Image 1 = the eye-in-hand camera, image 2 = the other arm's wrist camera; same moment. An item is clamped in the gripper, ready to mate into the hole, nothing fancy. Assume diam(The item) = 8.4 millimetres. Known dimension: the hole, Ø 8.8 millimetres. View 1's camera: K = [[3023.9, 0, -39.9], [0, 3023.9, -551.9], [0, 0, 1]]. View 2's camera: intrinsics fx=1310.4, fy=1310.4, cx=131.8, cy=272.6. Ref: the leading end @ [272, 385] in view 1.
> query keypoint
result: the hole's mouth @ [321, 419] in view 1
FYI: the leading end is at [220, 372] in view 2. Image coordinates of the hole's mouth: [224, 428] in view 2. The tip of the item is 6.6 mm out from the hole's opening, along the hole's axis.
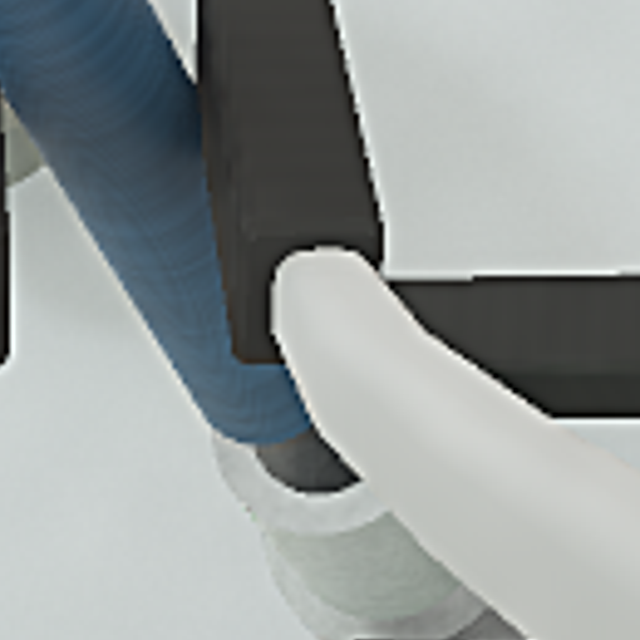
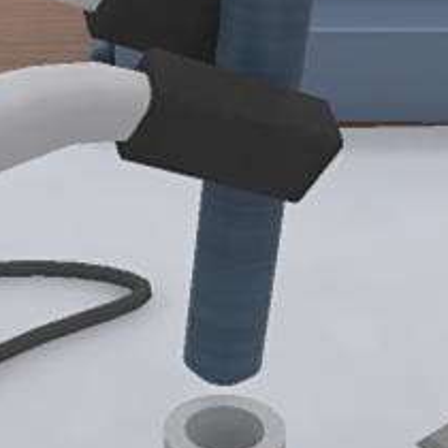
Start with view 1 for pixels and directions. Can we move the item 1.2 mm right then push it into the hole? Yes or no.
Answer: No. Swing the item's back end 5 degrees down in the image, pivoting on its leading end. Then make that move, and push it straight in.
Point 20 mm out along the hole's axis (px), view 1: [230, 285]
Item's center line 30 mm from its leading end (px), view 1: [115, 115]
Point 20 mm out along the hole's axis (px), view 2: [229, 267]
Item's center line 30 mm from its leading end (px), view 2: [254, 108]
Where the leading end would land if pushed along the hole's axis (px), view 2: [219, 422]
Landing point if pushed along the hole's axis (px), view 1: [301, 427]
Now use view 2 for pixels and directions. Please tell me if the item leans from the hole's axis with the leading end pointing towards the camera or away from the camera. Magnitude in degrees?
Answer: Towards, 1 degree
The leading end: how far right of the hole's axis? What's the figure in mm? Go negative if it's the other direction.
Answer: -0.6
